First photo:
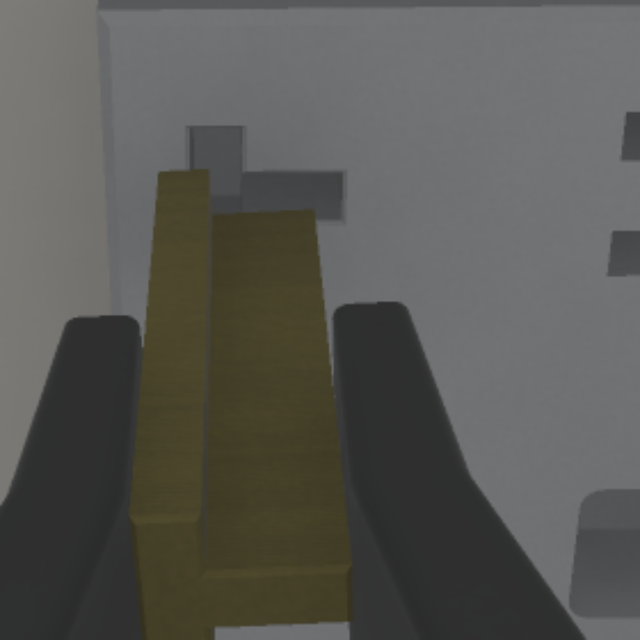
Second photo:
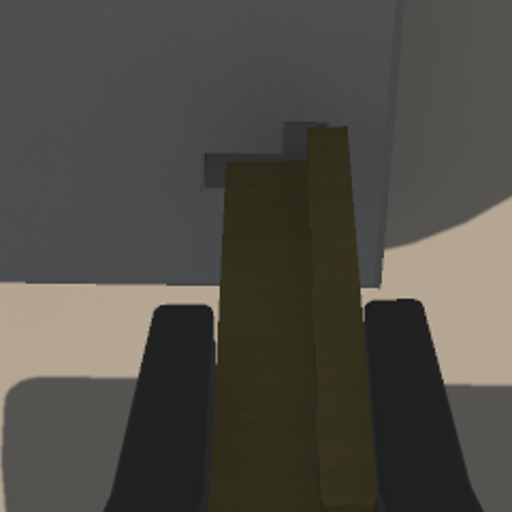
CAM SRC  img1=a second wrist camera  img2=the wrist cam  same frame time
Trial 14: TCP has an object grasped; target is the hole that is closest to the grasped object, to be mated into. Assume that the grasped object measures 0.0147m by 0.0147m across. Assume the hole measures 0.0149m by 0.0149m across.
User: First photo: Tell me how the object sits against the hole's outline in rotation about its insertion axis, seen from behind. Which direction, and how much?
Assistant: Counterclockwise, 3 degrees

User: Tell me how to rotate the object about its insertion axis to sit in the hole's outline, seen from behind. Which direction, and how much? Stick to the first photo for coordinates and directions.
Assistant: Clockwise, 3 degrees

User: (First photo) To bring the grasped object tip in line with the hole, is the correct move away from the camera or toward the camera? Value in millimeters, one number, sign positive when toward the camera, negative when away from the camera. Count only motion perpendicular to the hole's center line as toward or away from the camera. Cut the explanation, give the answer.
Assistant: 2.1

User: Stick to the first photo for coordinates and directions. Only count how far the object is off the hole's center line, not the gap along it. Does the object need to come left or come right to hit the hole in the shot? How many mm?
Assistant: Right, 2.7 mm
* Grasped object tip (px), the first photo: (239, 234)
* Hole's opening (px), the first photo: (266, 199)
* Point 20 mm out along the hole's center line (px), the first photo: (271, 298)
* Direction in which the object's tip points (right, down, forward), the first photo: [0.00, -0.49, 0.87]
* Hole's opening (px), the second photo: (264, 173)
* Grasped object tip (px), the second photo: (286, 175)
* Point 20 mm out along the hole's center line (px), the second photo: (263, 282)
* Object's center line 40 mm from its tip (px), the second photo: (290, 427)
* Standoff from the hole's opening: 3.2 mm
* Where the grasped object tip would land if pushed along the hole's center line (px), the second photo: (286, 159)
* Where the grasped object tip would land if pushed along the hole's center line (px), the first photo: (239, 219)

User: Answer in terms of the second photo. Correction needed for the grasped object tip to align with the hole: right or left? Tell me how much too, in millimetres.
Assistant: Left, 2.8 mm

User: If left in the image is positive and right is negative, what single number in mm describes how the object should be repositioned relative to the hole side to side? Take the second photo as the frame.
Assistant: +2.8 mm
